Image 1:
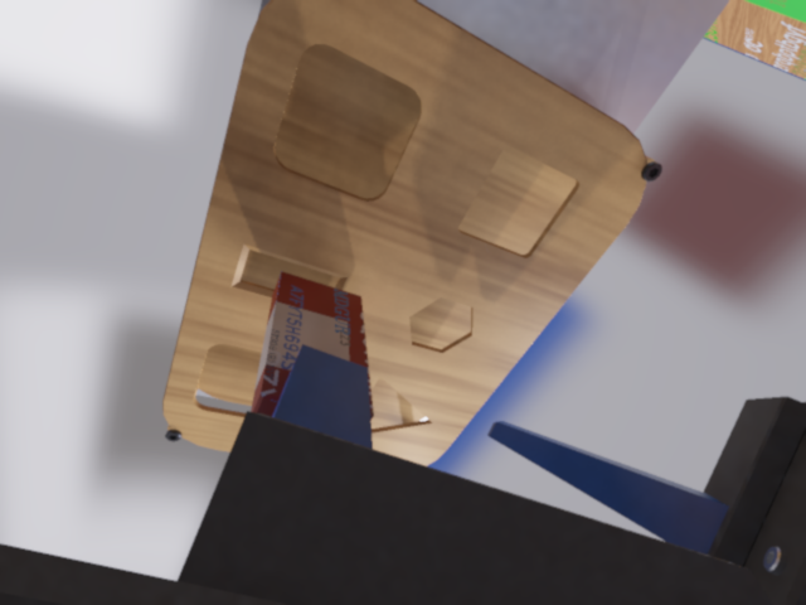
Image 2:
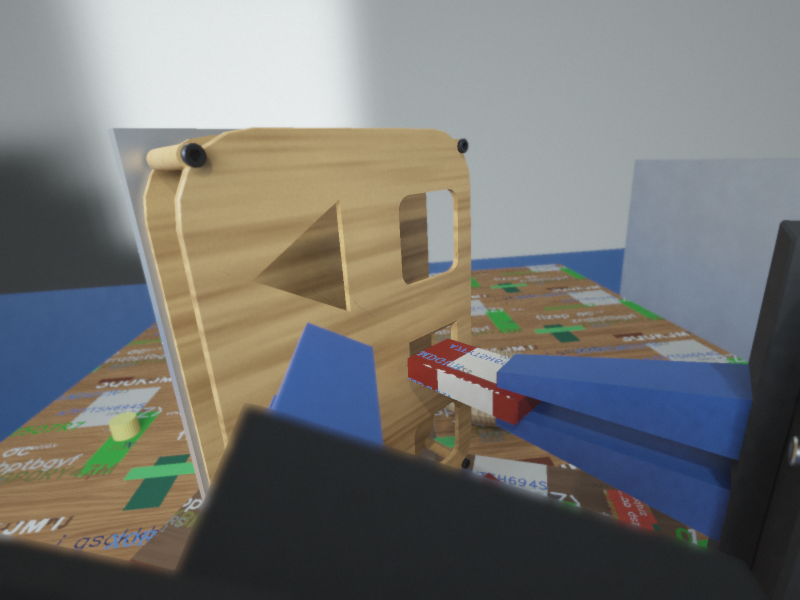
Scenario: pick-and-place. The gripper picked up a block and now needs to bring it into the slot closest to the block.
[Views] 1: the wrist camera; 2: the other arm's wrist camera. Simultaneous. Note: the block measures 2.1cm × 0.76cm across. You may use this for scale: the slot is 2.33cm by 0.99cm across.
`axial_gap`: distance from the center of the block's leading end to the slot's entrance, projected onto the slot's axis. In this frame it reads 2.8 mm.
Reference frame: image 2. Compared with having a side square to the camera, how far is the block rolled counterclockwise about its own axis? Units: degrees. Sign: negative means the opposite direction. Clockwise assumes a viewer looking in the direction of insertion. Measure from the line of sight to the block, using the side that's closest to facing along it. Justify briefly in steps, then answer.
Across its tip, its midline runs from (427, 349) to (427, 365)
Square to the camera, that would run from (430, 348) to (424, 366)
So it's rolled about 33° counterclockwise
Answer: +33
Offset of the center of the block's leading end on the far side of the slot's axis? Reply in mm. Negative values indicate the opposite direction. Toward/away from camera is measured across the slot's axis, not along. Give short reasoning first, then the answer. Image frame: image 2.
Image 2: tip at (427, 357), slot at (434, 347)
Image 1: tip at (317, 294), slot at (290, 281)
Let g be the gap along the axis, d the offset away from image 2's camera, and s the offset downward in image 2
s ≈ 4.3 mm
In image 2 it looks -1.3 mm out along the axis: 0.8 g + 0.6 d - 0.01 s = -1.3
In image 1 it looks 2.3 mm out along the axis: 0.55 g - 0.58 d - 0.61 s = 2.3
Solving: g = 2.8 mm, d = -5.8 mm
Answer: -5.8
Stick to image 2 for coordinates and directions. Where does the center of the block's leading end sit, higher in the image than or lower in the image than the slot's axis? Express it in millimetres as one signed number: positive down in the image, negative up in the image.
+4.3
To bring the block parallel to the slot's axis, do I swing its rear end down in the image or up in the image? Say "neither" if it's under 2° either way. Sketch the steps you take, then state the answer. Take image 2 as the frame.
Tip at (427, 357)
20 mm back along its center line: (475, 375)
If it were straight, that would be at (475, 375)
The difference has a component of 0.0 px down in the image
At about 3.2 px/mm, that's 0.0 / 3.2 = 0.0 mm
Its rear end leans asin(0.0 / 20) = 0° that way
Answer: neither
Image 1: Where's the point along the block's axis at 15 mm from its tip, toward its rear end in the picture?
(316, 331)
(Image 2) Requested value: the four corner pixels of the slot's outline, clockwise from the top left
(412, 345), (454, 324), (455, 348), (413, 371)
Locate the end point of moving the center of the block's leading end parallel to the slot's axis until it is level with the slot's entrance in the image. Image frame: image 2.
(421, 355)
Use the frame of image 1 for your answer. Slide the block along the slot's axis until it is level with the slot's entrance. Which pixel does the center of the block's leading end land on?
(318, 288)
